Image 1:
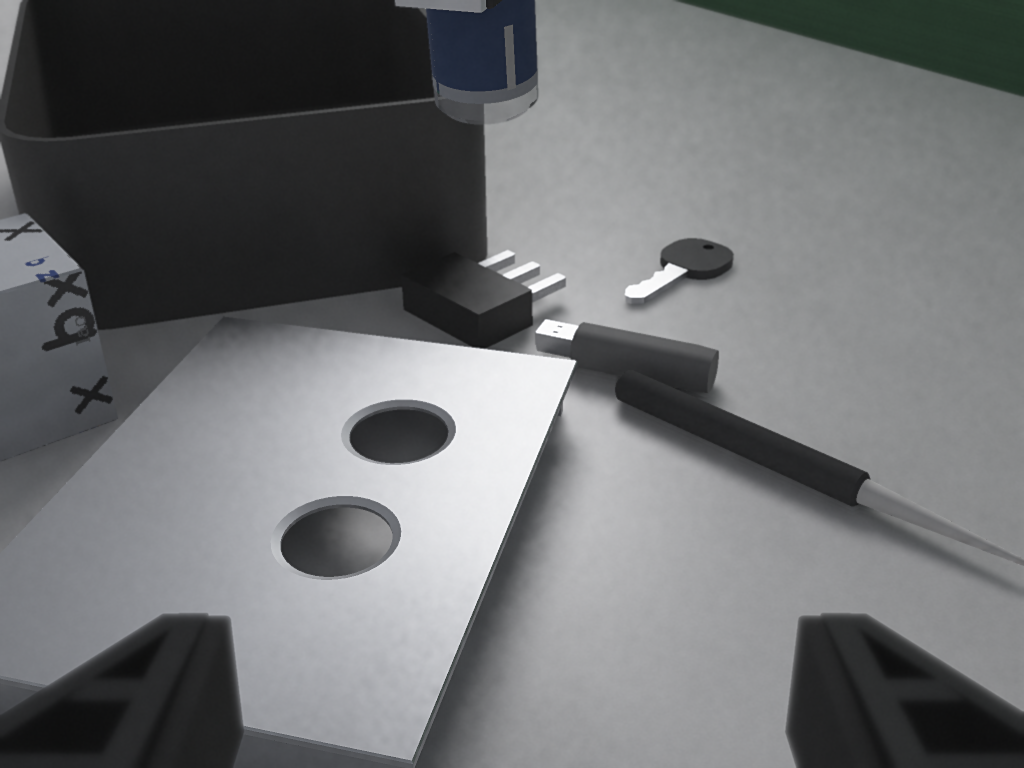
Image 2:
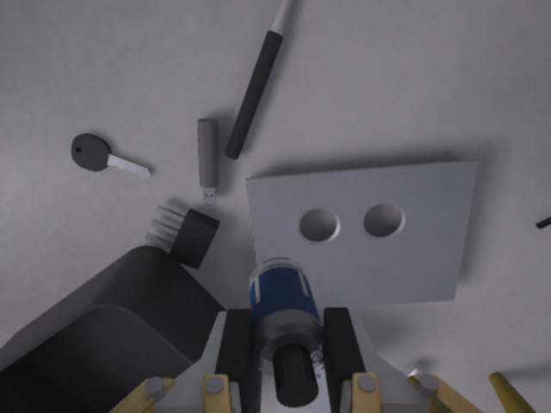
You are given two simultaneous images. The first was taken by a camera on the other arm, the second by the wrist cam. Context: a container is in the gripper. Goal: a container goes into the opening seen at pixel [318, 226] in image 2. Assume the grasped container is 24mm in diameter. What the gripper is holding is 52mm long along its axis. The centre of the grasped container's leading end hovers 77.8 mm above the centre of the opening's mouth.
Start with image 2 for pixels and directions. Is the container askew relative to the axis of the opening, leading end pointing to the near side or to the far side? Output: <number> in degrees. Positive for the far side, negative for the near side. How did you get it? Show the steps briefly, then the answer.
Leading end at [277, 278]
50 mm back along its center line: [296, 387]
If it were straight, that would be at [277, 387]
The difference has a component of 2.2 px to the far side
At about 2.45 px/mm, that's 2.2 / 2.45 = 0.9 mm
Its back end leans asin(0.9 / 50) = 1° that way, so its leading end points to the near side
Final answer: -1
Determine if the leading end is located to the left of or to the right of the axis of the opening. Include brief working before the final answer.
Leading end at [277, 278], opening at [318, 226]
Gap along the axis ≈ 77.8 mm
Pushed straight in, it lands at [277, 204]
Its miss has a component of 37.3 px left
Scale that way ≈ 1.54 px/mm
Offset = 37.3 / 1.54 = 24.2 mm
Final answer: Left
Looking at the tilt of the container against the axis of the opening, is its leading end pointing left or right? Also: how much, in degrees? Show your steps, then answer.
Leading end at [277, 278]
50 mm back along its center line: [296, 387]
If it were straight, that would be at [277, 387]
The difference has a component of 18.8 px right
At about 3.55 px/mm, that's 18.8 / 3.55 = 5.3 mm
Its back end leans asin(5.3 / 50) = 6° that way, so its leading end points left
Final answer: Left, 6°
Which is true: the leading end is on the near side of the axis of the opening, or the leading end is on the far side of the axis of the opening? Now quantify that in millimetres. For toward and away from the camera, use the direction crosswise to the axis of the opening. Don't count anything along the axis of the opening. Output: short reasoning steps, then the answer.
Image 2: leading end at [277, 278], opening at [318, 226]
Image 1: leading end at [487, 105], opening at [398, 430]
Let g be the gap along the axis, d the offset away from image 2's camera, and s the offset to the right in image 2
s ≈ -24.3 mm
In image 2 it looks 17.5 mm out along the axis: 0.48 g + 0.87 d + 0.1 s = 17.5
In image 1 it looks 73.7 mm out along the axis: 0.82 g + 0.18 d - 0.54 s = 73.7
Solving: g = 78.3 mm, d = -20.3 mm
Final answer: Near side, 20.3 mm
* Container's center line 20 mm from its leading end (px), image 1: [481, 21]
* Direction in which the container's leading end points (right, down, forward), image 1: [0.05, 0.78, 0.63]
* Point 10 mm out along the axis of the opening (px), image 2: [320, 233]
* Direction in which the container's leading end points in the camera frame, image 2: [-0.10, -0.41, 0.91]
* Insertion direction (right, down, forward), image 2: [0.01, -0.41, 0.91]
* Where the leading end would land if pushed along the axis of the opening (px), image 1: [493, 387]
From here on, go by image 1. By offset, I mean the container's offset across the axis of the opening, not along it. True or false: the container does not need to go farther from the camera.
True
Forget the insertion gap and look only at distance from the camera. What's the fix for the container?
Move it toward the camera.
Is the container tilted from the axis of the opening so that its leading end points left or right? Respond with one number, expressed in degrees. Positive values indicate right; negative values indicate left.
+3
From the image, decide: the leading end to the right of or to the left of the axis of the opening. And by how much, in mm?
Right, 25.2 mm
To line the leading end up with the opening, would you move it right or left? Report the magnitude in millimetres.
Left, 25.2 mm
